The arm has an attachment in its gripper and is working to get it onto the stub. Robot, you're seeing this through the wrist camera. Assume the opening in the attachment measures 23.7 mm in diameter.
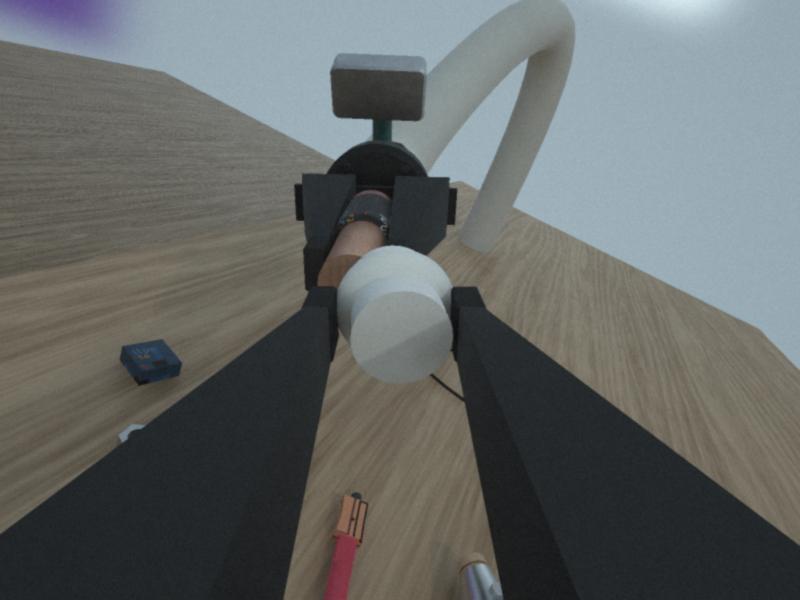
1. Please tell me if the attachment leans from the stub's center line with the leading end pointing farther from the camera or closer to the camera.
Farther
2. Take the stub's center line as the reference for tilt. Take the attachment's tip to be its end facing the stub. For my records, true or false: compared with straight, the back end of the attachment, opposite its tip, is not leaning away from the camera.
True
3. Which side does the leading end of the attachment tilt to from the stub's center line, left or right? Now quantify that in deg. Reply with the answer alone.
Left, 6°
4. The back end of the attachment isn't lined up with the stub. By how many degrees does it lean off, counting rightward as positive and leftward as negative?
+6°
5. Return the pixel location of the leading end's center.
[391, 288]
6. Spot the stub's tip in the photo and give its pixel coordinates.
[349, 285]
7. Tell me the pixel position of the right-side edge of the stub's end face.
[381, 291]
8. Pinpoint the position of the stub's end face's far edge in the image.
[344, 313]
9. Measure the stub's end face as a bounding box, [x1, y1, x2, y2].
[317, 254, 381, 314]
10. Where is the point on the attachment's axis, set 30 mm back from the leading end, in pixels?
[399, 326]
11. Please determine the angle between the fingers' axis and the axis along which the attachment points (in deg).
4°
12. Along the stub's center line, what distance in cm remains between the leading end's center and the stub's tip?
0.21 cm
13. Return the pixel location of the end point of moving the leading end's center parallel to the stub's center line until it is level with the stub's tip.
[392, 286]
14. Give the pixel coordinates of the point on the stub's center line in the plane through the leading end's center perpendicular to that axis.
[349, 287]
